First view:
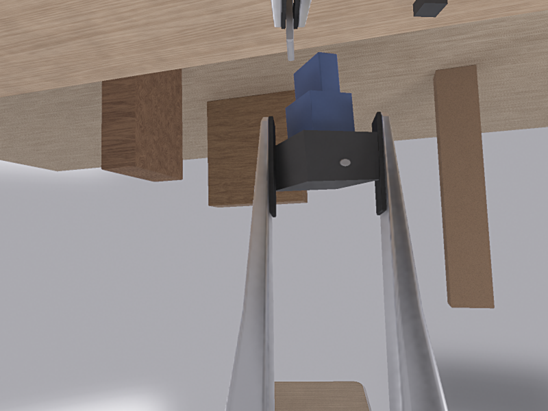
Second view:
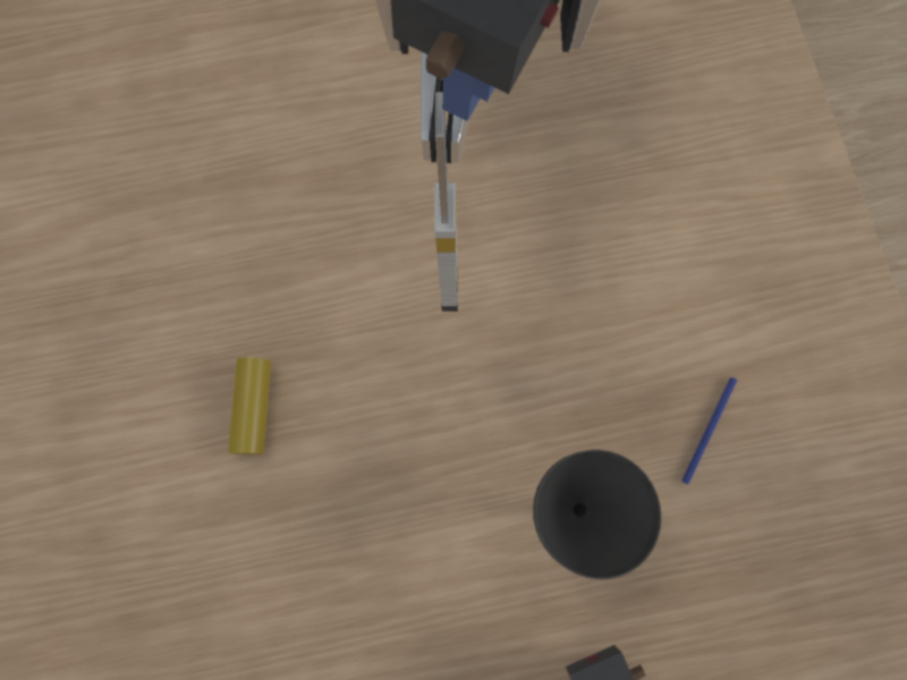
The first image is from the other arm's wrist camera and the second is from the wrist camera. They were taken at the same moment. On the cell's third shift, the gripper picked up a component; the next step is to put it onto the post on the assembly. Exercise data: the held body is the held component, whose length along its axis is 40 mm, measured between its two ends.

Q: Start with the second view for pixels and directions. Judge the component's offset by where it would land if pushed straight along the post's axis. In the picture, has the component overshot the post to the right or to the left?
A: It has overshot to the right.
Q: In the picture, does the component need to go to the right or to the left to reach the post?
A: It needs to go to the left.
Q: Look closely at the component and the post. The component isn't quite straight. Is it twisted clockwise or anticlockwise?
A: clockwise
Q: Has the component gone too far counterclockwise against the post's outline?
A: No
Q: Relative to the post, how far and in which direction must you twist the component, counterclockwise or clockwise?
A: Twist it 27° counterclockwise.
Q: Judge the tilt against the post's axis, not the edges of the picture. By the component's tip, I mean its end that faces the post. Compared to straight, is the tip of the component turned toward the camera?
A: No
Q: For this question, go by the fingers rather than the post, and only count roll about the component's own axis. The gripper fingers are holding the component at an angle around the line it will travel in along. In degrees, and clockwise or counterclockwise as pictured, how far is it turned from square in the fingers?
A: 27 degrees, clockwise
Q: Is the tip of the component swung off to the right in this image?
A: No.
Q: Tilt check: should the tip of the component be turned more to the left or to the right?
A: right
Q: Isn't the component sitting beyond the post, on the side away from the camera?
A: Yes
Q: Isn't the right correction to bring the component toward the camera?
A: Yes
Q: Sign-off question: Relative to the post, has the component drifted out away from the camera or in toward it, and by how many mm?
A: Out away from the camera, 2.7 mm
